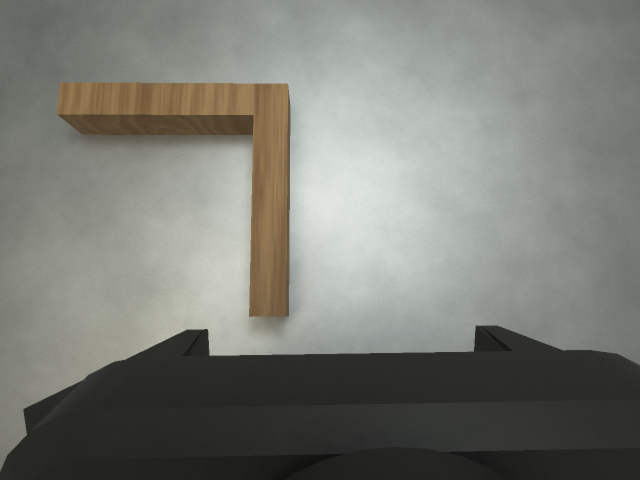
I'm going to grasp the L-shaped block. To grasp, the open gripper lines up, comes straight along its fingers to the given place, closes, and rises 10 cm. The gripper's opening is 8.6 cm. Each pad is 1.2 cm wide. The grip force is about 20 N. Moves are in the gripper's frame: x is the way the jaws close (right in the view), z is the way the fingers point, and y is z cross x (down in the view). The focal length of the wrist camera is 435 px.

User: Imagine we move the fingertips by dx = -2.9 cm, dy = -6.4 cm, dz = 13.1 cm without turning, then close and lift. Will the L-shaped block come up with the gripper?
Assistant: Yes

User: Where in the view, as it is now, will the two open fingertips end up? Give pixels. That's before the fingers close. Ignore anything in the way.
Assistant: (205, 151) and (350, 151)

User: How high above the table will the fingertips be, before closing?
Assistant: 0.7 cm

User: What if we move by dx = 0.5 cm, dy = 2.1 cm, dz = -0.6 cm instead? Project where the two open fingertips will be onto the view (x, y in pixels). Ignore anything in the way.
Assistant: (224, 416) and (492, 411)

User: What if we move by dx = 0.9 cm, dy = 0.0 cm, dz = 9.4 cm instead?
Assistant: (265, 272) and (424, 270)

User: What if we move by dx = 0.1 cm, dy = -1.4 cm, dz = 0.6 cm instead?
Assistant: (214, 298) and (473, 295)

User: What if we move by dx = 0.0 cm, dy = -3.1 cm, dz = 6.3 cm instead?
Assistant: (237, 223) and (426, 221)
